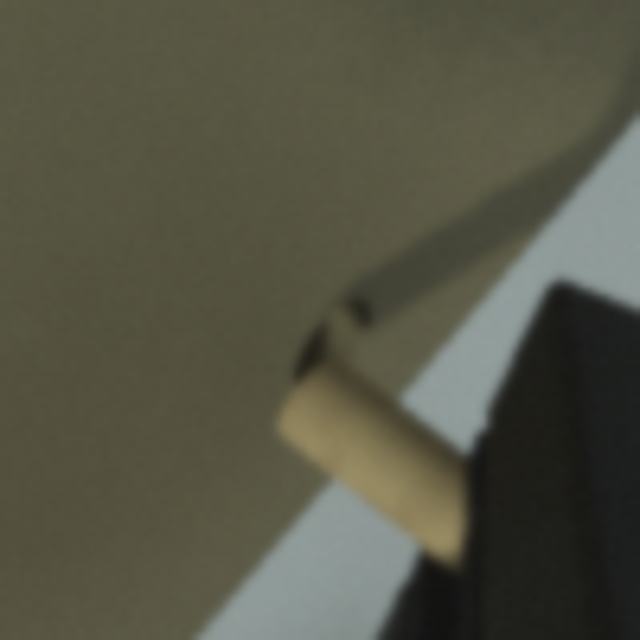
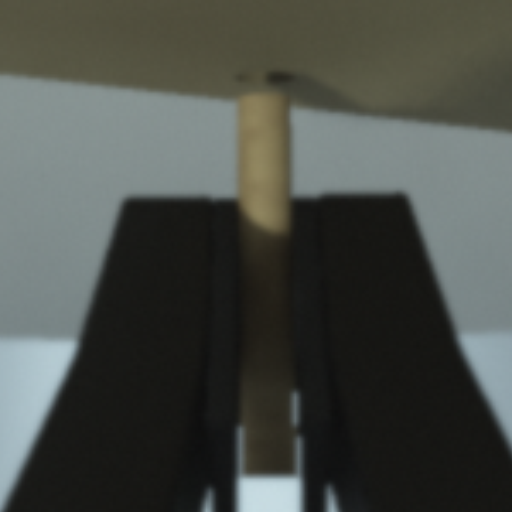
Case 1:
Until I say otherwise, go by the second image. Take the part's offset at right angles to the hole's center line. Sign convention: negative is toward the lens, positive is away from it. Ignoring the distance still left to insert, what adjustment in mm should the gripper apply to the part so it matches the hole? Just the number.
4.6
